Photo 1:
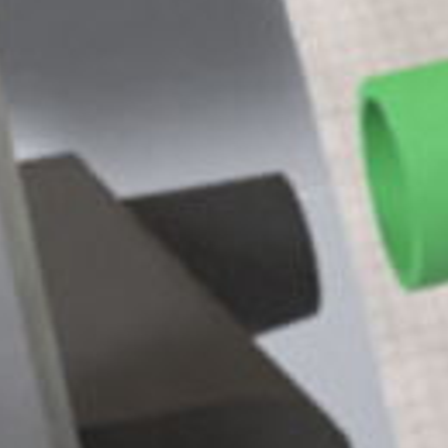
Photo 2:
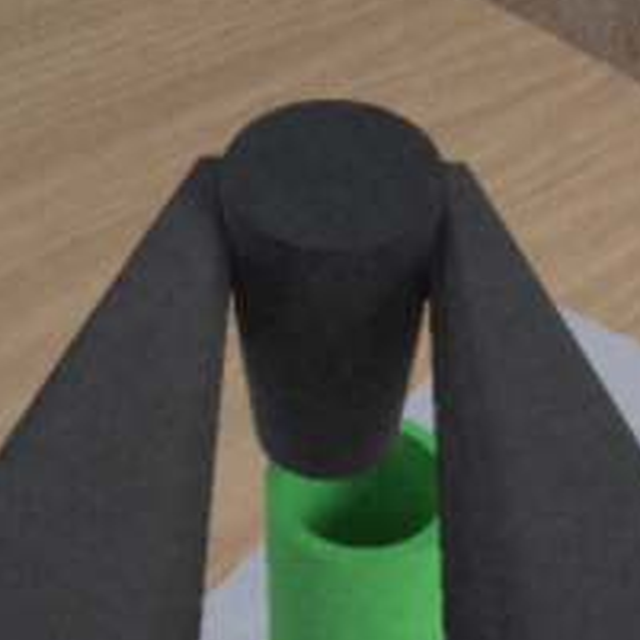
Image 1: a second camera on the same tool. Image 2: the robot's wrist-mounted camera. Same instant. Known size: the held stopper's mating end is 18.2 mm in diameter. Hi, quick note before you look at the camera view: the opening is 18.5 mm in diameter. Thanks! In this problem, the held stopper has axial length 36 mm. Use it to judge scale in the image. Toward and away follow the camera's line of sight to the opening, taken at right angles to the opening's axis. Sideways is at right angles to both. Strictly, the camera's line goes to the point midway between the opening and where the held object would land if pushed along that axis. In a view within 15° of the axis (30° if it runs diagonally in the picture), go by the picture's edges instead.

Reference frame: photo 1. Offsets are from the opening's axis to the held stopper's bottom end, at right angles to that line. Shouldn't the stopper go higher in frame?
Yes
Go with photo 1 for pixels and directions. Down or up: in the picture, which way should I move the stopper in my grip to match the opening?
up
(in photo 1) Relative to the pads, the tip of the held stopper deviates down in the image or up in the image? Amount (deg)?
0°
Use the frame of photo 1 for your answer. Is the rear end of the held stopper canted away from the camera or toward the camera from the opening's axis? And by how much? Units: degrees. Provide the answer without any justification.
6° toward
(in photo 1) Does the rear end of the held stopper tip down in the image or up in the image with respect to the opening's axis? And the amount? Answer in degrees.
3° down
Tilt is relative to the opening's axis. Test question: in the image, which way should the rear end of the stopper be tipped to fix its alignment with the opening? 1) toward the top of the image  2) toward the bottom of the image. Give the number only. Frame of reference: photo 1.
1
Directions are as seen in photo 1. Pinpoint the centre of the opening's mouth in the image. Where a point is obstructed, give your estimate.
(387, 185)
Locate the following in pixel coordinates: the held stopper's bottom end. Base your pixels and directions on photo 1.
(296, 243)
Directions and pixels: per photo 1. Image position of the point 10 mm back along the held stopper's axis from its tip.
(200, 268)
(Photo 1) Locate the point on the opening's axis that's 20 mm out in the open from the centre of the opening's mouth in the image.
(191, 227)
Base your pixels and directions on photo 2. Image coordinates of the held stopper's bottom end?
(326, 421)
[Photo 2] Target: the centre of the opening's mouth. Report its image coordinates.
(364, 483)
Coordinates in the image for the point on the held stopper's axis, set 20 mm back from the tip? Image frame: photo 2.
(329, 294)
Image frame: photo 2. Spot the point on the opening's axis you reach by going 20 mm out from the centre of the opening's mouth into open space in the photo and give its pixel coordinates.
(371, 355)
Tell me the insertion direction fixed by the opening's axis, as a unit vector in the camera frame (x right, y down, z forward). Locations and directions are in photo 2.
[-0.03, 0.78, 0.62]
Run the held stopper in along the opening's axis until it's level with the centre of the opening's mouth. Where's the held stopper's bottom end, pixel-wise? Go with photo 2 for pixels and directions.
(325, 481)
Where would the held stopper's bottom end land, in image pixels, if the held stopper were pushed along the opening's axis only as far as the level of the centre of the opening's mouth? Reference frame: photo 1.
(390, 222)
